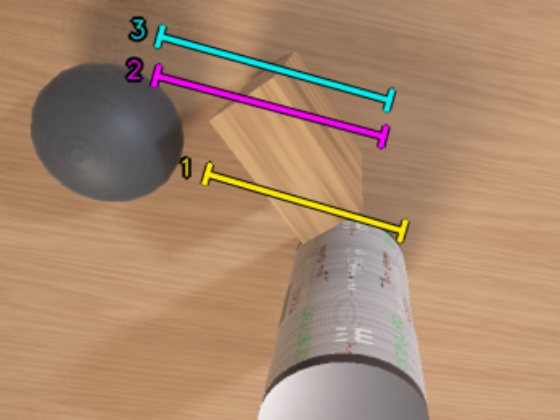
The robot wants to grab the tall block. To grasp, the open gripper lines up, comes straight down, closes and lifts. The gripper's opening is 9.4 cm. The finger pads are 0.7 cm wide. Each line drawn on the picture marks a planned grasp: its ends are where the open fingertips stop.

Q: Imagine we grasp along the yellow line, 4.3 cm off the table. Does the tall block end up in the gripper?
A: No
